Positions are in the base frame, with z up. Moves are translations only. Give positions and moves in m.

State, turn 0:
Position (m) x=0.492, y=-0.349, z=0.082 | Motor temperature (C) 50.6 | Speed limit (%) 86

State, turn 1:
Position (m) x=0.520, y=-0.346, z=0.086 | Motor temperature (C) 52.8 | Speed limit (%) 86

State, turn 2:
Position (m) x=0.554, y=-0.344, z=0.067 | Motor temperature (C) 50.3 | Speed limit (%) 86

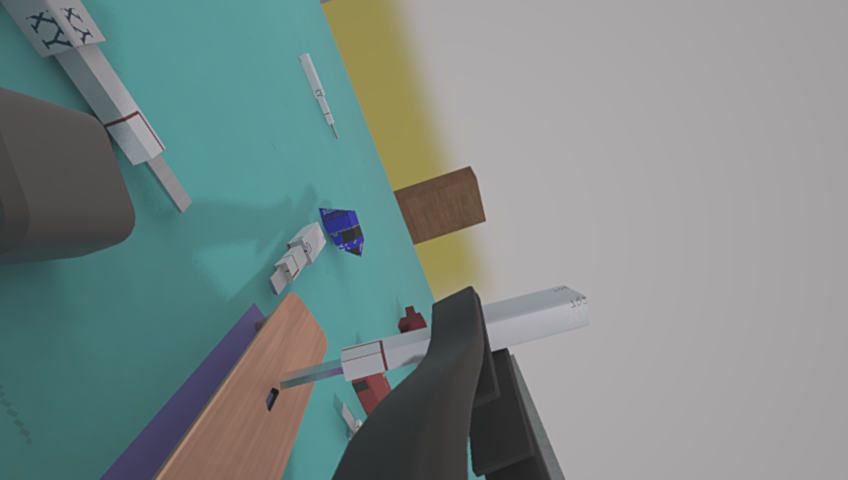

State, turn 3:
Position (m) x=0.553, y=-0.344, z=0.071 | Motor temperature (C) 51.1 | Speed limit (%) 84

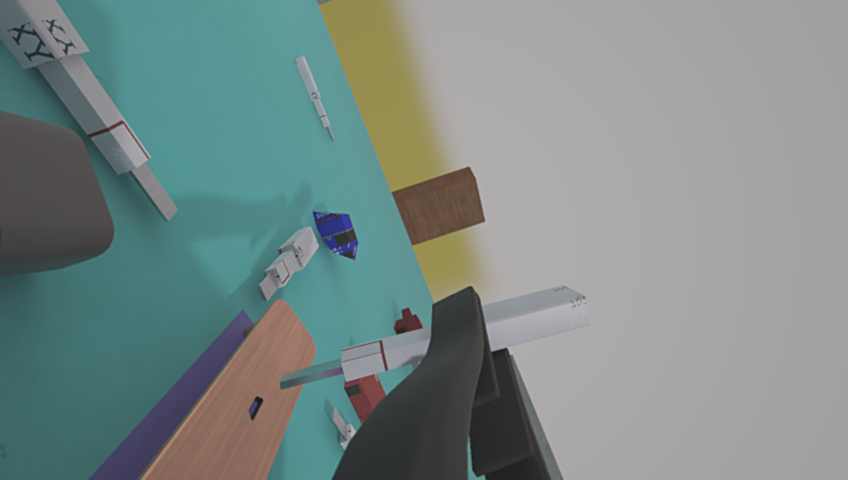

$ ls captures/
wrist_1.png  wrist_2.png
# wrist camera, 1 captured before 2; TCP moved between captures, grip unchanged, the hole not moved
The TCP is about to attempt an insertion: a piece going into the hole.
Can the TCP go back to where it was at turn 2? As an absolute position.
x=0.554, y=-0.344, z=0.067
